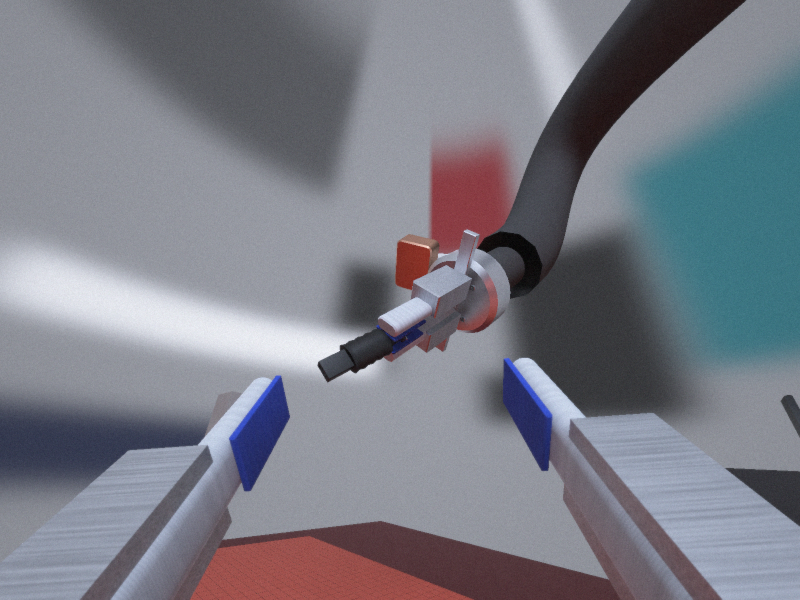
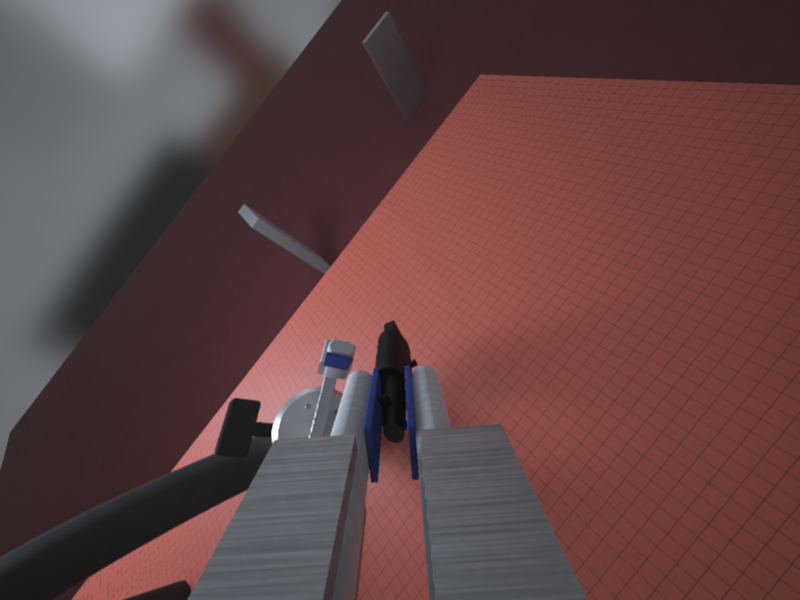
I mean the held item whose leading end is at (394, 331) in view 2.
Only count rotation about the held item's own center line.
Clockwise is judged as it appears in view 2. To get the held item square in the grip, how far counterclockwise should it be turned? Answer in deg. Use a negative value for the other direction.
-21.2

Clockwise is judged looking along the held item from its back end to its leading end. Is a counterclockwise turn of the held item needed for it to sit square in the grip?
No

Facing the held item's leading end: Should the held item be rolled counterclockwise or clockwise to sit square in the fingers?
Counterclockwise

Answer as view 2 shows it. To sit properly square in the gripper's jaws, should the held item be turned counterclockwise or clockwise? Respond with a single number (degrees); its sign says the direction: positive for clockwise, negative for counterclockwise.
21.2
